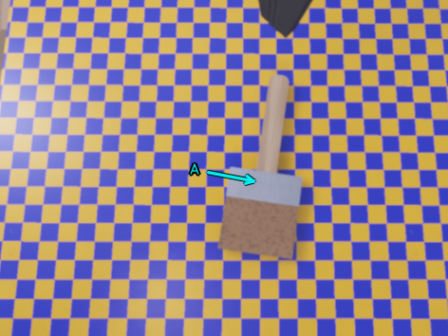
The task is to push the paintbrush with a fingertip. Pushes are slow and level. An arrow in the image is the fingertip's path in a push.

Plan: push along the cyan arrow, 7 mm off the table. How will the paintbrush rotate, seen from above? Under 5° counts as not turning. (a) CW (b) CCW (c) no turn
c
